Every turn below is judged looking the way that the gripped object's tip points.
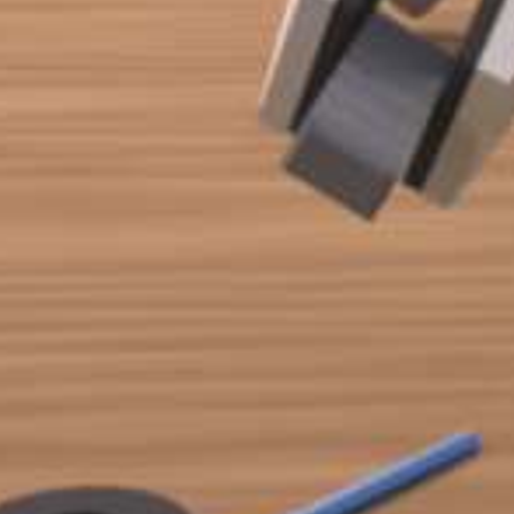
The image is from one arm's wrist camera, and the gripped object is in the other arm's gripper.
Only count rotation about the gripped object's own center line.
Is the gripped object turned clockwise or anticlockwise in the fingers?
anticlockwise
